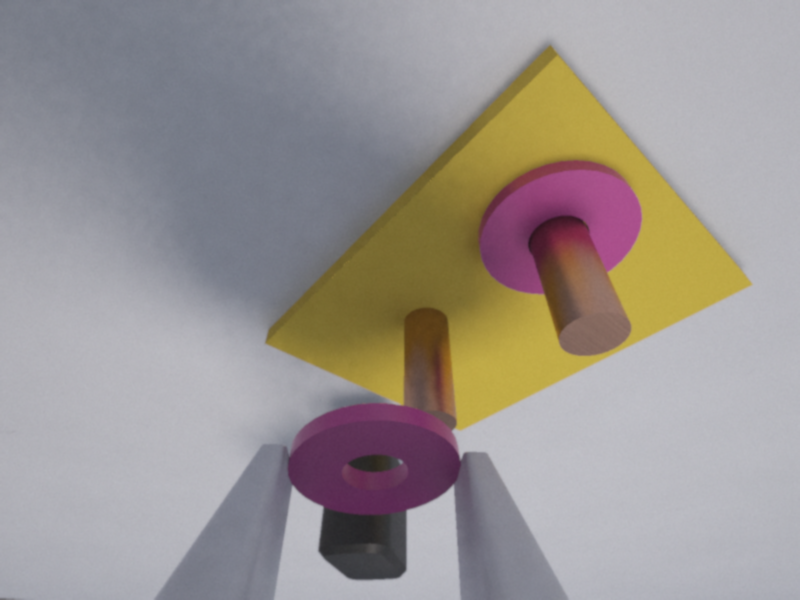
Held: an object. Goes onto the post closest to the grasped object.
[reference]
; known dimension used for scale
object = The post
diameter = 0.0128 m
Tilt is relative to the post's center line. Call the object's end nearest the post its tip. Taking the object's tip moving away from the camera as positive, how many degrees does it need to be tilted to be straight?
-7.7°
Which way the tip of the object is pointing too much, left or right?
It points too much to the left.
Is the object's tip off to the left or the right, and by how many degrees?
The left, 3.1°
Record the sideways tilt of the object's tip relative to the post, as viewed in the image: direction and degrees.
Left, 3.1°
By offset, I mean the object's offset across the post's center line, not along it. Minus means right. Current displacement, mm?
12.5 mm
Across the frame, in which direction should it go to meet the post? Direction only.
right
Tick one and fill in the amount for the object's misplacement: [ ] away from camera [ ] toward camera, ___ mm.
Toward camera, 6.5 mm
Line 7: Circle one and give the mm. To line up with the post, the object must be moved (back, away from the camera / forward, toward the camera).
Back, away from the camera, 6.5 mm
